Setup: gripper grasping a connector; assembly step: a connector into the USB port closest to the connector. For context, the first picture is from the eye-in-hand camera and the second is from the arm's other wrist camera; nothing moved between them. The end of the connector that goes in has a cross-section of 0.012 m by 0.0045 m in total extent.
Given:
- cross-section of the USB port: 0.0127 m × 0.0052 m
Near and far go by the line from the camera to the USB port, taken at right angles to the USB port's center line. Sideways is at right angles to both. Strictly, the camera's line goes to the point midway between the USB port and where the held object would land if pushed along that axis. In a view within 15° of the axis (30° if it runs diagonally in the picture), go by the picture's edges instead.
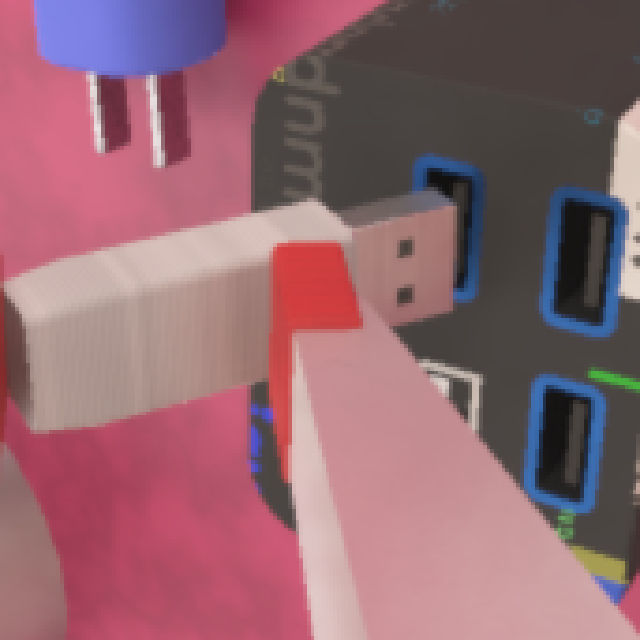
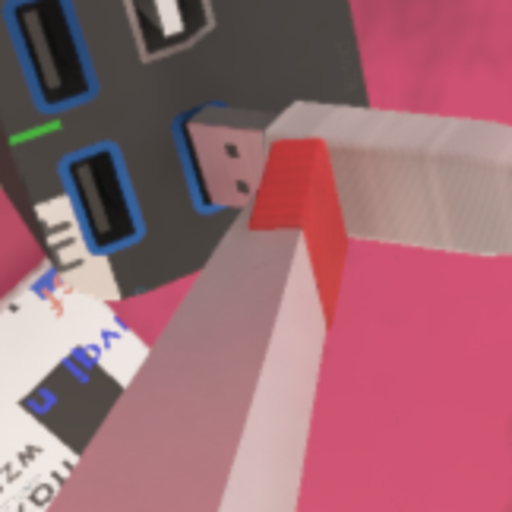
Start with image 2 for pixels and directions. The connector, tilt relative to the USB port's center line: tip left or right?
Left
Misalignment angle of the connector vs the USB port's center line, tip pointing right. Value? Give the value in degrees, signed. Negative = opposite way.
-32
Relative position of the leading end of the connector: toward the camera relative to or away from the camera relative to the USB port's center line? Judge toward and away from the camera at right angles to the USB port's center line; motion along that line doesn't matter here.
Toward
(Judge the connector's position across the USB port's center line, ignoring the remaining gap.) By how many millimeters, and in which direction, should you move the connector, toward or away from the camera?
2 mm away from the camera
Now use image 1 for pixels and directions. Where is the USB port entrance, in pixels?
[445, 229]
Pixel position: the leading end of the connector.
[444, 249]
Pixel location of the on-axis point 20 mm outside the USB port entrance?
[354, 311]
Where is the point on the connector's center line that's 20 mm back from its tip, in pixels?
[262, 295]
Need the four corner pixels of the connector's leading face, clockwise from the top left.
[433, 186], [458, 204], [454, 312], [430, 292]
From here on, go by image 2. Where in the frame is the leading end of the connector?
[208, 155]
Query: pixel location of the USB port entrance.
[211, 158]
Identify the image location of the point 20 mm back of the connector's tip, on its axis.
[346, 171]
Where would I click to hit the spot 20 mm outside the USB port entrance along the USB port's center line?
[276, 228]
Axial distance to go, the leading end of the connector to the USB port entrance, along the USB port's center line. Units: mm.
1 mm
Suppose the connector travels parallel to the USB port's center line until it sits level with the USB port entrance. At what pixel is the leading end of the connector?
[204, 150]
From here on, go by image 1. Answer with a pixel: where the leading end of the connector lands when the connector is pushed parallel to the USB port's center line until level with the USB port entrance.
[450, 243]
